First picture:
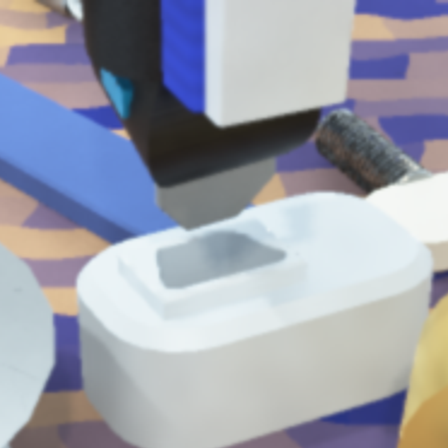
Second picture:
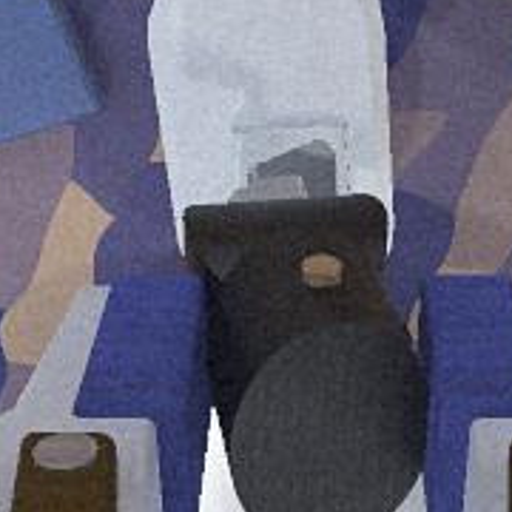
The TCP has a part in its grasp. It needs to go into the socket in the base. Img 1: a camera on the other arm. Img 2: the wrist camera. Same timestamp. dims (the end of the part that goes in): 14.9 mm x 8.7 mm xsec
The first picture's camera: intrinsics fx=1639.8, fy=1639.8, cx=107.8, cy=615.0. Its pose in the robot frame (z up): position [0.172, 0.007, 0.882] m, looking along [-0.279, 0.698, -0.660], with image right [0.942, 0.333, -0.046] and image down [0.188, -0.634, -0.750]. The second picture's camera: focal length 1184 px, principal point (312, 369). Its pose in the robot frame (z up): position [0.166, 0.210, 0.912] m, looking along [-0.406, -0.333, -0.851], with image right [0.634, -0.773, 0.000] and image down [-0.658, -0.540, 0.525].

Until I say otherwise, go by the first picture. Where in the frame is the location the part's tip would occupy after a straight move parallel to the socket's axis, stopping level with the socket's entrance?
(207, 235)
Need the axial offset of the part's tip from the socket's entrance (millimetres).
2.9
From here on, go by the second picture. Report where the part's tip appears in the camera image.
(251, 207)
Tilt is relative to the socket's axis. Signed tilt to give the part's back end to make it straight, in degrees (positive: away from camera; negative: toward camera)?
-5°
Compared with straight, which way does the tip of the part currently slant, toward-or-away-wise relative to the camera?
Toward the camera
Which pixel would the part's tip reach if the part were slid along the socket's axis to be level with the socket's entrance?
(252, 196)
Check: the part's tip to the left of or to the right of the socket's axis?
left
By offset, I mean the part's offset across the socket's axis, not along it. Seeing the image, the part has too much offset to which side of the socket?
The left
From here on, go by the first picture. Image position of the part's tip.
(207, 213)
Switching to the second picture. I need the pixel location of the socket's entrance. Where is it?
(294, 208)
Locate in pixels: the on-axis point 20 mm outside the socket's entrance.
(292, 288)
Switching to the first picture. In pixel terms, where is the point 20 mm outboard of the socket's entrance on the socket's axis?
(210, 96)
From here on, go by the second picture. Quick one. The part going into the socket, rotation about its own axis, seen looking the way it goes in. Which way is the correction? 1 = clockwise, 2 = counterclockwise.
2
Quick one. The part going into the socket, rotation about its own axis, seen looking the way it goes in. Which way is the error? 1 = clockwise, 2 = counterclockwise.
1
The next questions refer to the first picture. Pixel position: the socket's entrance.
(211, 256)
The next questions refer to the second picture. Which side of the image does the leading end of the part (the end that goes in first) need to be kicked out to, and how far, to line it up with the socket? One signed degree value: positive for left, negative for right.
-13°
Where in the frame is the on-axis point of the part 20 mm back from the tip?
(285, 305)
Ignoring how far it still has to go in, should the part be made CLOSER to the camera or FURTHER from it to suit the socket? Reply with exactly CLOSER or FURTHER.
FURTHER
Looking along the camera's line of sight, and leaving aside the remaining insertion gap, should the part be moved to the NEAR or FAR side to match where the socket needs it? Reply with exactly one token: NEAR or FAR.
FAR
